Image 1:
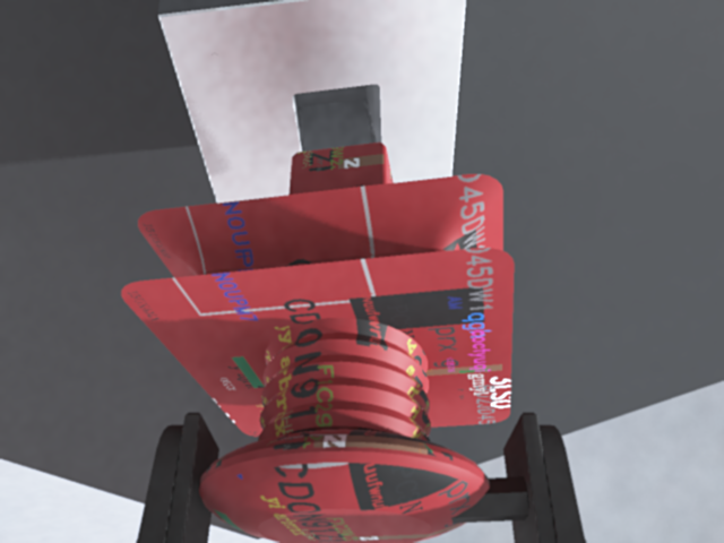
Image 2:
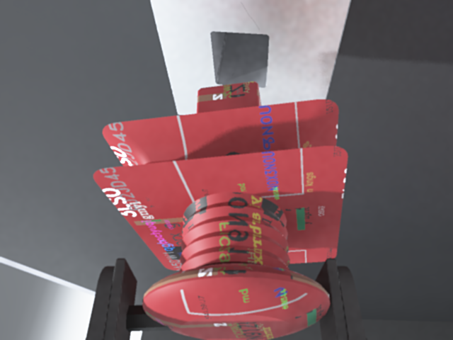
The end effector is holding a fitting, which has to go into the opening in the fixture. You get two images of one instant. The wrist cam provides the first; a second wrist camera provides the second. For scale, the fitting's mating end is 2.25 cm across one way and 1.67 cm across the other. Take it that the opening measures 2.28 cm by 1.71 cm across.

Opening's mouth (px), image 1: x=340, y=134
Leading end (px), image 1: x=349, y=187
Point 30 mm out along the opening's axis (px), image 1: x=359, y=244
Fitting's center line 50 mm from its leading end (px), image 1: x=346, y=448
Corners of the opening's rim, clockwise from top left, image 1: x=291, y=94, x=379, y=83, x=382, y=170, x=305, y=180
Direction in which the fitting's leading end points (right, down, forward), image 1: [0.00, -0.83, 0.56]
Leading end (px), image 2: x=233, y=110
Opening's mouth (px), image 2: x=240, y=61
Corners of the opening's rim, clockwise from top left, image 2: x=210, y=31, x=269, y=34, x=266, y=88, x=215, y=84
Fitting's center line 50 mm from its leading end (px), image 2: x=235, y=276
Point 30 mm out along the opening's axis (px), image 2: x=227, y=142
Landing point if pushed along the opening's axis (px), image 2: x=240, y=66
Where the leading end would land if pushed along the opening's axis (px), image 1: x=339, y=126
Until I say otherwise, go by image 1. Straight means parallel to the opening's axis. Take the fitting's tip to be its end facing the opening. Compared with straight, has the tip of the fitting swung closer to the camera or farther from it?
closer
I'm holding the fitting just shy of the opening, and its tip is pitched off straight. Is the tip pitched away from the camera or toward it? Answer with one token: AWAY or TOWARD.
TOWARD
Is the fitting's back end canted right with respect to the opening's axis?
No
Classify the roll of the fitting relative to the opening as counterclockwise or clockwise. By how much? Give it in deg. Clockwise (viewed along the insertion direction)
Counterclockwise, 7°
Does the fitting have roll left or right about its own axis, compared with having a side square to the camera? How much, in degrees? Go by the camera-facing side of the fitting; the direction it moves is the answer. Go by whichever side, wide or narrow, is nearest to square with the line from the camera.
Left, 11°
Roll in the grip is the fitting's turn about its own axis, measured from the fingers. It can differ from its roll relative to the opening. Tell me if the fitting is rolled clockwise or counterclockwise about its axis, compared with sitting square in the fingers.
Counterclockwise
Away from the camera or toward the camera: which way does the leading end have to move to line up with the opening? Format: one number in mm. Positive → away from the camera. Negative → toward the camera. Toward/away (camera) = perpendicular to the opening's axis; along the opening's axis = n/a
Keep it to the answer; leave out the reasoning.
2.1
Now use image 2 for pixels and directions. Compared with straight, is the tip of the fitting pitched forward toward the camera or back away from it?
The tip is pitched back away from the camera.
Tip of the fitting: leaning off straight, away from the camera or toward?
Away
